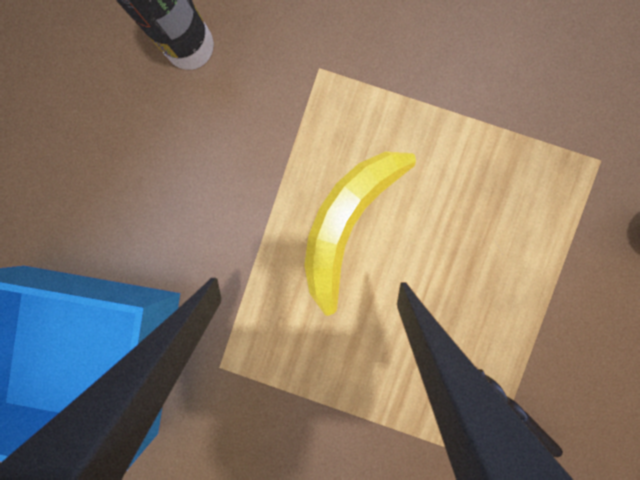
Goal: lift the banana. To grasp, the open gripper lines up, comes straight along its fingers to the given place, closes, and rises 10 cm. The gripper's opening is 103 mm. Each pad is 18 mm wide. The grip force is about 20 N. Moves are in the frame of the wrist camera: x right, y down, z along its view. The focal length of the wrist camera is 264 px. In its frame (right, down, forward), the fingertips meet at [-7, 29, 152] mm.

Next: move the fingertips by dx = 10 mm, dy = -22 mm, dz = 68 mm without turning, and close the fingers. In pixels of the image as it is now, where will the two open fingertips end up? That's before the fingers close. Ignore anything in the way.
[263, 248] and [386, 250]

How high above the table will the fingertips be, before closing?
10 mm

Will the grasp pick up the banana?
Yes.
